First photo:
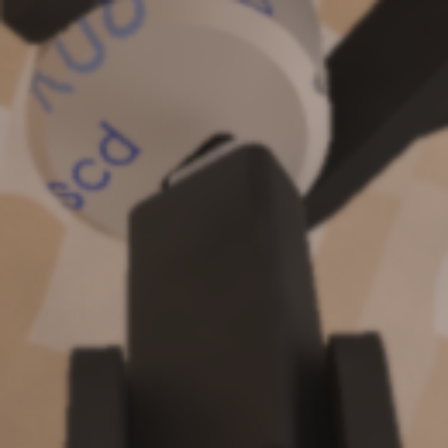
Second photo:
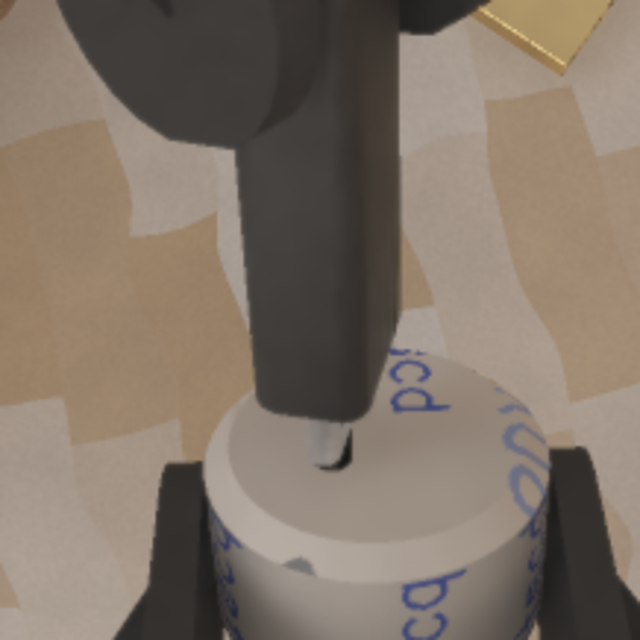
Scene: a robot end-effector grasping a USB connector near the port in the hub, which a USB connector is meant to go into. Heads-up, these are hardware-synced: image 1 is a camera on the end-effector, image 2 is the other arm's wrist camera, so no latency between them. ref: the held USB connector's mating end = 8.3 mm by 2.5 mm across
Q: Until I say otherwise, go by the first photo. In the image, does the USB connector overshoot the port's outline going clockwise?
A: Yes.
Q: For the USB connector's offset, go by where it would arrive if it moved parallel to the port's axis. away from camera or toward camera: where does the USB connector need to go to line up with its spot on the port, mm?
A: away from camera, 1.4 mm
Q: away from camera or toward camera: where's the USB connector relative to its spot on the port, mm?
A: toward camera, 1.4 mm
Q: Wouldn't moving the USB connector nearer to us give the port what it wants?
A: No
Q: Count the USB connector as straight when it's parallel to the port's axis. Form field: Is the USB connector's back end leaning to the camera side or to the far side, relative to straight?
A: The back end leans 3° to the camera side.
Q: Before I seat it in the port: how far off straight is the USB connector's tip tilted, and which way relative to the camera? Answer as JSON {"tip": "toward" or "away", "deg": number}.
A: {"tip": "away", "deg": 3}
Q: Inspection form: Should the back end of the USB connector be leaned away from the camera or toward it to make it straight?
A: The back end should be leaned 3° away from the camera.
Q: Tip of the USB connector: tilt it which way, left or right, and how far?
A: 2° to the right
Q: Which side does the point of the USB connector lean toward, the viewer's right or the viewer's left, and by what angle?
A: The viewer's left, 2°
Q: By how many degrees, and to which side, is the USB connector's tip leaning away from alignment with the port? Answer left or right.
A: 2 degrees, left
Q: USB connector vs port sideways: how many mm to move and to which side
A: 1.1 mm, left
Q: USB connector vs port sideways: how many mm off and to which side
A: 1.1 mm, right
